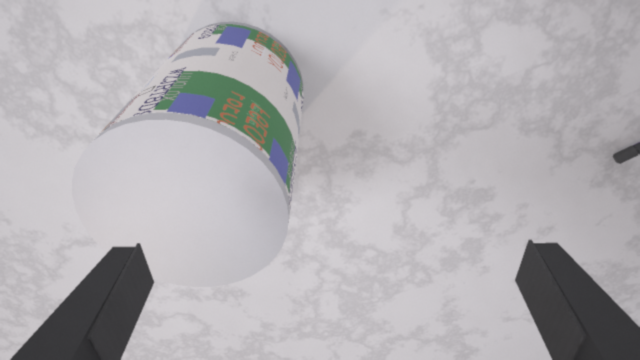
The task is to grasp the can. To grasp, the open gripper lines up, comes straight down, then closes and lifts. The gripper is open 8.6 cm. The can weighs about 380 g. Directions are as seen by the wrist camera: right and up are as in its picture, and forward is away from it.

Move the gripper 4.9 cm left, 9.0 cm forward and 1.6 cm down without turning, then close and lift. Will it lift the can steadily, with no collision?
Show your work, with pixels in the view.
Open fingertips: (119, 260) and (312, 259)
Their height above the table: 9.0 cm
Way in: clear.
The fingers overlap it by 2.0 cm from their tips.
They meet a corner or a slope.
That's too steep for friction to hold.
Answer: No.
